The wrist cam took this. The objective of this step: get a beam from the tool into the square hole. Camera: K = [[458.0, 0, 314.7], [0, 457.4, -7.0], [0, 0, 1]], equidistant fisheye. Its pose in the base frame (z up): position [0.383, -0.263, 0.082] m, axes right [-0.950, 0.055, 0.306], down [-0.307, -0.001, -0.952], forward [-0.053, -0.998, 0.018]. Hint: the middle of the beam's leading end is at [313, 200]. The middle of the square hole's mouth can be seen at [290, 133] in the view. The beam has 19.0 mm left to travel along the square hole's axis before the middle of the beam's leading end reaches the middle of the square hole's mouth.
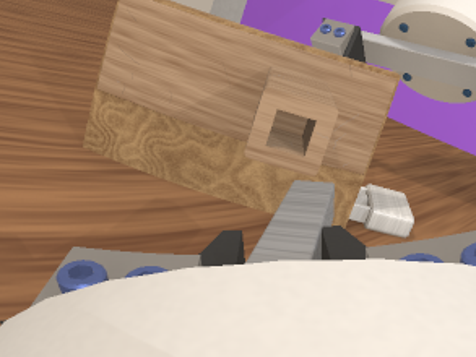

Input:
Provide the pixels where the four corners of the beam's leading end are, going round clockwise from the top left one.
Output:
[293, 179], [334, 182], [333, 220], [292, 217]
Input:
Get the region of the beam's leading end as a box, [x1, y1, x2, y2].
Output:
[292, 179, 334, 220]
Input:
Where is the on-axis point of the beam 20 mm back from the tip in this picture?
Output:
[299, 235]
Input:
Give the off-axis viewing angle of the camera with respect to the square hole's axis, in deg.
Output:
17
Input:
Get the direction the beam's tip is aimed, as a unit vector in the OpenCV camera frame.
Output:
[0.14, 0.07, 0.99]
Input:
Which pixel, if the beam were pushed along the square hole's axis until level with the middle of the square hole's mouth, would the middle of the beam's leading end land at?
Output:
[309, 171]
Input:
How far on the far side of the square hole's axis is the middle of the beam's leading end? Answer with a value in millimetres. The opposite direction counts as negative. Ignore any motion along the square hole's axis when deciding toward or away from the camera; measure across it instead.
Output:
12
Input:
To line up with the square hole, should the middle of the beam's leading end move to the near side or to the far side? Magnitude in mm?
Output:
12 mm to the near side
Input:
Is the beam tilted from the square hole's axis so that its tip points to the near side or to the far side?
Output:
Far side
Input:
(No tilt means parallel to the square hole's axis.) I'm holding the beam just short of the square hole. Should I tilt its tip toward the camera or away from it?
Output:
Toward the camera.
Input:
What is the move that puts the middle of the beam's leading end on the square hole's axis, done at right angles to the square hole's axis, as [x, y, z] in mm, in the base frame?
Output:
[8.4, 0.0, 9.3]
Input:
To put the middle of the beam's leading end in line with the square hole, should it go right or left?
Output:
Left
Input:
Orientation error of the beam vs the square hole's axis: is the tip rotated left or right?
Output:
Right
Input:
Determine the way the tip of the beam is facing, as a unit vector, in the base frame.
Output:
[-0.20, -0.98, -0.01]
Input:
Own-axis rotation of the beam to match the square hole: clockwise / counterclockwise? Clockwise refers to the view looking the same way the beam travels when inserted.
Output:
Clockwise
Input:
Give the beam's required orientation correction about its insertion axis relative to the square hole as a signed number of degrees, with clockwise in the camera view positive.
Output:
17°
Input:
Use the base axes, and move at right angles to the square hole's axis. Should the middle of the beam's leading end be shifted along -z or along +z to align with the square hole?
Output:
+z
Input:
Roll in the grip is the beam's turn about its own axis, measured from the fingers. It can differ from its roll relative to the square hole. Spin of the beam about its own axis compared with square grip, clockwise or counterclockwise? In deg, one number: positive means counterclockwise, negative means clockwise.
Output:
-4
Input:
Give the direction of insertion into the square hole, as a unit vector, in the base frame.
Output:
[0.00, -1.00, 0.00]
